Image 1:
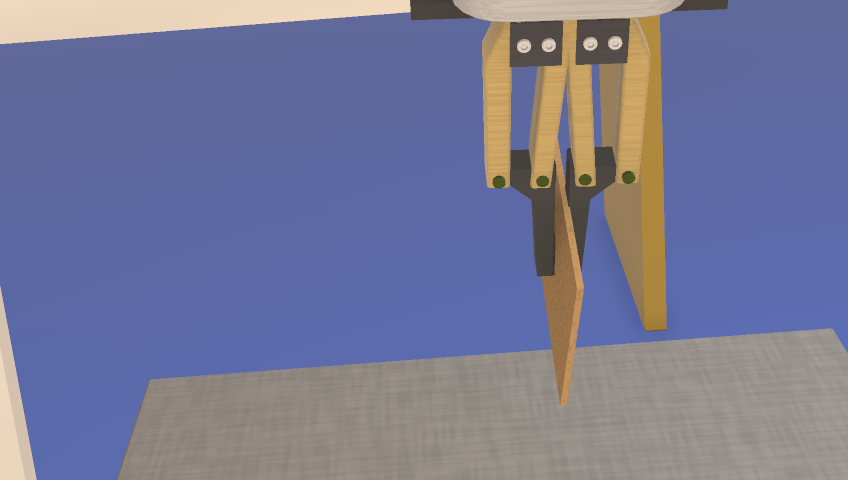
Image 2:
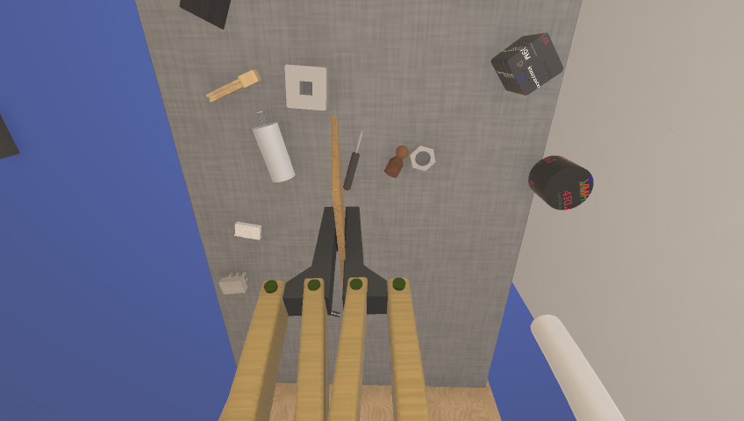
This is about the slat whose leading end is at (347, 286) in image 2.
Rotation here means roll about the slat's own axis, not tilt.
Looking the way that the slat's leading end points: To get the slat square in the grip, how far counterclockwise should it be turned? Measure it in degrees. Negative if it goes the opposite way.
-4.3
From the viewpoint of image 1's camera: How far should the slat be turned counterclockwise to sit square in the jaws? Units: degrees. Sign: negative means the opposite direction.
4.3
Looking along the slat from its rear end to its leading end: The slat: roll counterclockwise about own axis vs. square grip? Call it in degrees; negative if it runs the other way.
4.3
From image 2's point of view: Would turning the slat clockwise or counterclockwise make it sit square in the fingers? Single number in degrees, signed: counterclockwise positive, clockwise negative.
-4.3
